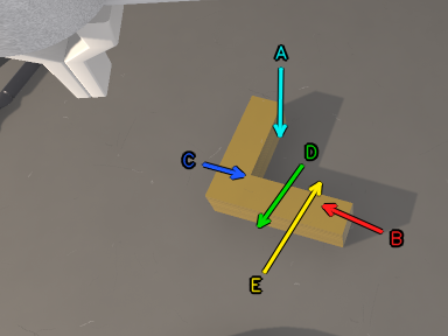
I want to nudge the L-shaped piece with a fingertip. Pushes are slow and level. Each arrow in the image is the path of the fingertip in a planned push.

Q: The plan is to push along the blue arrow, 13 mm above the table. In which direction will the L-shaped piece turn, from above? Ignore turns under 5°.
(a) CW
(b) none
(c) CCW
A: b
